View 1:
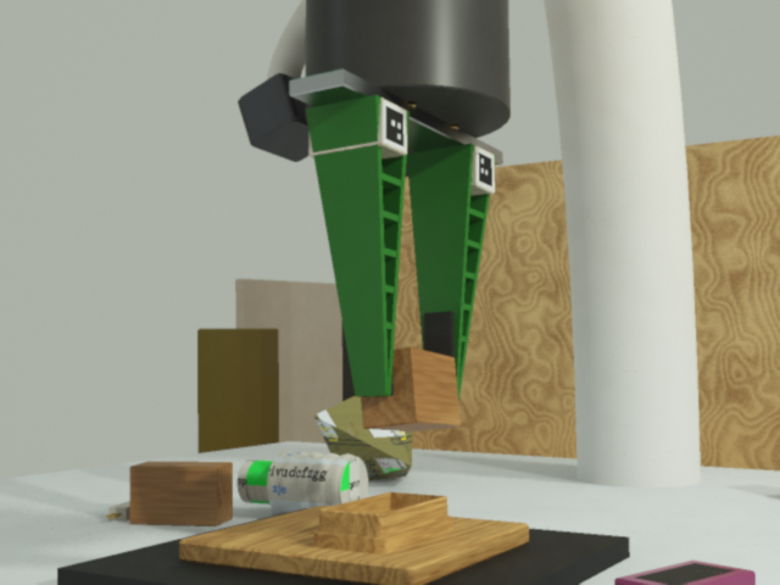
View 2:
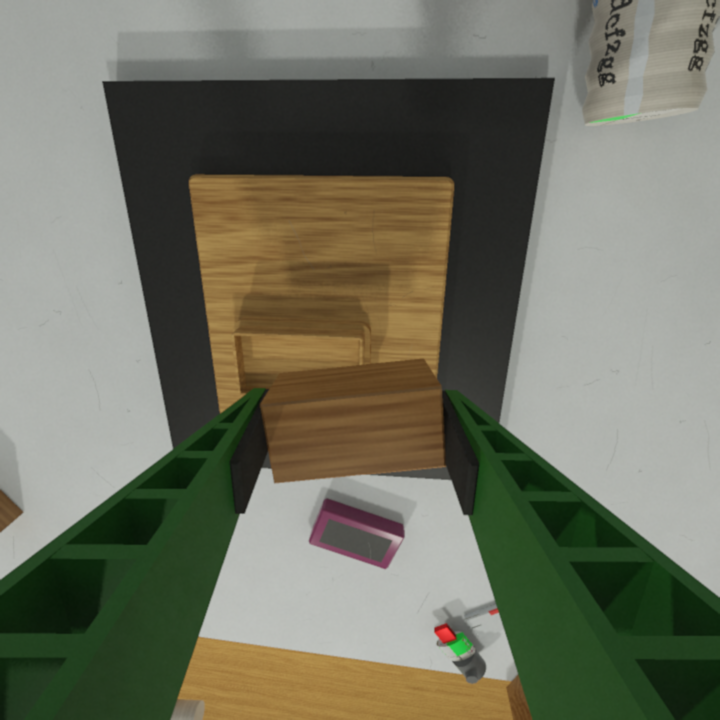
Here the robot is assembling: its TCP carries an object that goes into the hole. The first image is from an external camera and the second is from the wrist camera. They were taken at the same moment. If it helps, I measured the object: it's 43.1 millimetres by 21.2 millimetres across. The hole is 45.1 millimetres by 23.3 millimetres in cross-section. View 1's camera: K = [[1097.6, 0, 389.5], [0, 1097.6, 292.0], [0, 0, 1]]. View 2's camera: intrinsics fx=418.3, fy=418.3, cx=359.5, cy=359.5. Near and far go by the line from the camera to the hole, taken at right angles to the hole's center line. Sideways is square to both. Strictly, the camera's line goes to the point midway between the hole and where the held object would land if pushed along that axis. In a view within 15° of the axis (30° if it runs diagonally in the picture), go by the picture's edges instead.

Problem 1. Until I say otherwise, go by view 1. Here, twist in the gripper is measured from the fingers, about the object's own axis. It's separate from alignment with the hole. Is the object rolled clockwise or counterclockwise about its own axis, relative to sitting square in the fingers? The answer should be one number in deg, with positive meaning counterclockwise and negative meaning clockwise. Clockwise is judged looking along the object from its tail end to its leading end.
7
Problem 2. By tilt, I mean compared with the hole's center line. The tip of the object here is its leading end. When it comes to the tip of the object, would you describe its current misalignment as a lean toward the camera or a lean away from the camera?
Toward
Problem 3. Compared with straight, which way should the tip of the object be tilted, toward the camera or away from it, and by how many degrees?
Away from the camera, 9°
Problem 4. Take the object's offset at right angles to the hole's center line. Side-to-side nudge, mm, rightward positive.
-10.6 mm
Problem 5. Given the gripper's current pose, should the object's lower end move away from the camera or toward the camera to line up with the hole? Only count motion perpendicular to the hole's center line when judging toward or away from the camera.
Toward
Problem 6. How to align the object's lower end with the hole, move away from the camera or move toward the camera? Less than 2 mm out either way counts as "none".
Toward
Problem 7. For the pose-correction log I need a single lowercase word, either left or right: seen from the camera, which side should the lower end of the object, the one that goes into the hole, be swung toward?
left
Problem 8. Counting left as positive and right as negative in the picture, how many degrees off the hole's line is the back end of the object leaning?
4°
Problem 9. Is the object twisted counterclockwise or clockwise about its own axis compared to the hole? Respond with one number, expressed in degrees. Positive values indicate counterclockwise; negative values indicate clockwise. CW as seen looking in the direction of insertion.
7
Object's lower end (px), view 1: (413, 427)
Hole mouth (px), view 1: (385, 502)
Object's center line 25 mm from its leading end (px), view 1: (408, 361)
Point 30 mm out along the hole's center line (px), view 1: (384, 417)
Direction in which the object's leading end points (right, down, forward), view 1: [0.08, 0.98, -0.19]
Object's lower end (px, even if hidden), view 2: (355, 398)
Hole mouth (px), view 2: (297, 367)
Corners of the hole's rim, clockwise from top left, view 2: (234, 335), (359, 340), (359, 399), (240, 393)
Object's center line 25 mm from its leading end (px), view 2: (355, 433)
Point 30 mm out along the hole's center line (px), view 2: (275, 408)
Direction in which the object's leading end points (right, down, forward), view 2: [-0.01, -0.25, 0.97]
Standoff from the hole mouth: 24.5 mm
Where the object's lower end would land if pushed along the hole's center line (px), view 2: (361, 366)
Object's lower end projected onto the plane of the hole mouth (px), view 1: (414, 493)
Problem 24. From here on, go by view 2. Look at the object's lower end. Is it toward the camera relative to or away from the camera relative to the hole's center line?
Toward
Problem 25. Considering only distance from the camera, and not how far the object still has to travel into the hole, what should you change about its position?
Move it farther from the camera
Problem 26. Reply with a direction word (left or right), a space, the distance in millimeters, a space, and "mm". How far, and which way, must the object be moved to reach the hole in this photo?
left 21.4 mm
